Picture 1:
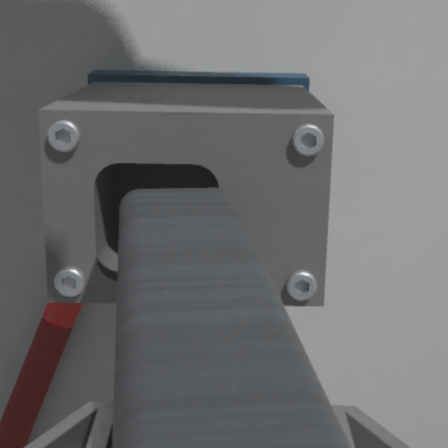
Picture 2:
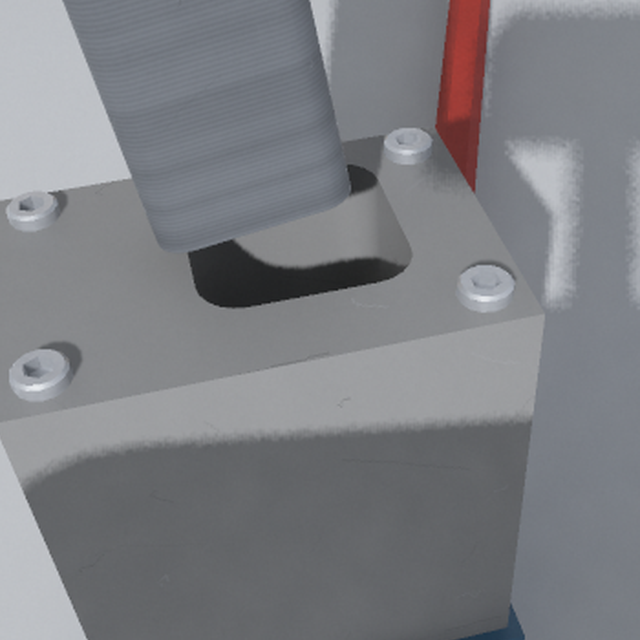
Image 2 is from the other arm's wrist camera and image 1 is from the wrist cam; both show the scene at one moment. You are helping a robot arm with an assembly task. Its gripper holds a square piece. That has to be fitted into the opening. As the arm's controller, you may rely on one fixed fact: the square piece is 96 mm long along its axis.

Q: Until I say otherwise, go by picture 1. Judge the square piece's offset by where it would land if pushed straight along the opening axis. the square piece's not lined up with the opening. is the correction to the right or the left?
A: to the left

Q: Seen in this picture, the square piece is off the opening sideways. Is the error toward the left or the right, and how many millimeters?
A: Toward the right, 5.5 mm

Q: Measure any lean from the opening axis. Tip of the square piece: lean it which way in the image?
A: Right

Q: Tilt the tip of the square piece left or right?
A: Right

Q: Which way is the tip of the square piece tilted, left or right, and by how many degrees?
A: Left, 8 degrees
